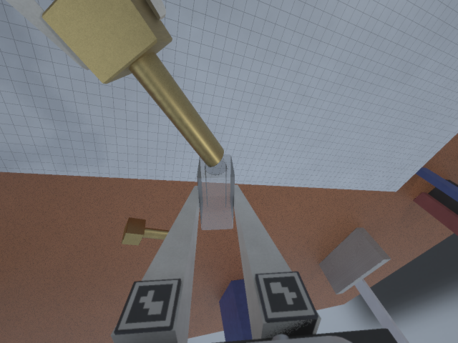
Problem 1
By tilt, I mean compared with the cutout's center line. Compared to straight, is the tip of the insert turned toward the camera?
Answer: No

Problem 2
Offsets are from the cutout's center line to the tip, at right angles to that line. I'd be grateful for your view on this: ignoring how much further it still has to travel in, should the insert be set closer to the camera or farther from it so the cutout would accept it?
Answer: closer

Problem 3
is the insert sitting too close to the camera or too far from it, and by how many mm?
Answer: too far from the camera, 3 mm

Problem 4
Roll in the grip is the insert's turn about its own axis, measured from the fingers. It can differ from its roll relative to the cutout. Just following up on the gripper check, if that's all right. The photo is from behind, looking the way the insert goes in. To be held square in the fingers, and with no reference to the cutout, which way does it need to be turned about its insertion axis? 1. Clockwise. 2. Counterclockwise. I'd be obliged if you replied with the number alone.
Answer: 2

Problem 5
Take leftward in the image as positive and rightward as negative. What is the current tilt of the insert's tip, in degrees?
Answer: -32°

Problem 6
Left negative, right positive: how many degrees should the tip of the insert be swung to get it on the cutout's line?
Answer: -32°
